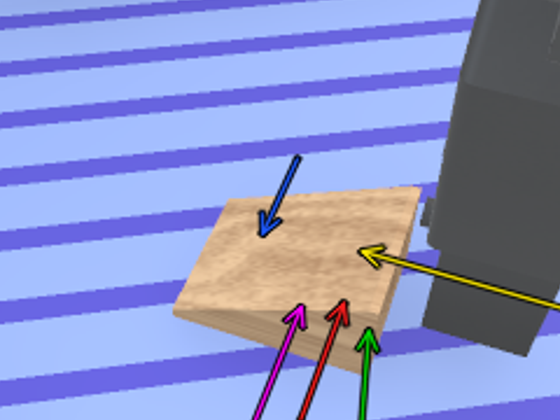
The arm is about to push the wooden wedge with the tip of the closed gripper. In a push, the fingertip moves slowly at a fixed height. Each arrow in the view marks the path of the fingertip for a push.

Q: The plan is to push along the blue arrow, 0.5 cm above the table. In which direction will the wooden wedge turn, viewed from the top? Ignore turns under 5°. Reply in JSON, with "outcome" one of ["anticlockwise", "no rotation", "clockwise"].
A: {"outcome": "anticlockwise"}
